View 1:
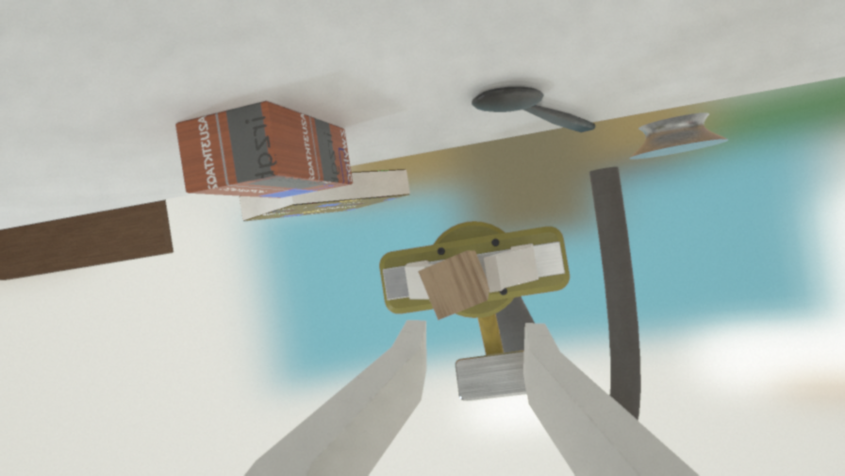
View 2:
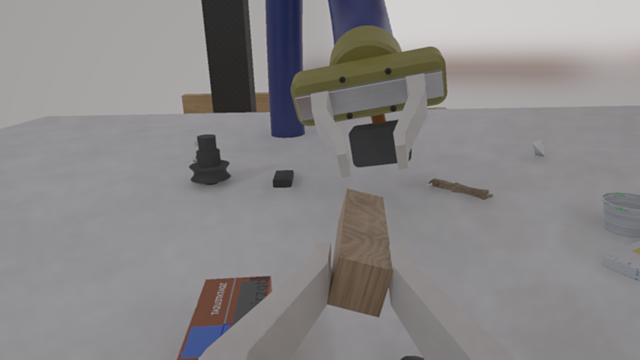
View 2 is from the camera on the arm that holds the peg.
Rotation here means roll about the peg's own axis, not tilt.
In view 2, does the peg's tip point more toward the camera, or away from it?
Away

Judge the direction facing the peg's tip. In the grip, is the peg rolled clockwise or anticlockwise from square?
Anticlockwise

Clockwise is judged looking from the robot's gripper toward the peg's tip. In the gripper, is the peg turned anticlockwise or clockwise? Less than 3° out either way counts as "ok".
Clockwise

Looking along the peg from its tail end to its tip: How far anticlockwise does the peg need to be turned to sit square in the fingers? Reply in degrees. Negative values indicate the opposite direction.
14

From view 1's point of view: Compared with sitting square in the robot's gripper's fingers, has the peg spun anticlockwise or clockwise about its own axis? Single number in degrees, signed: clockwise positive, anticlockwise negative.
-14
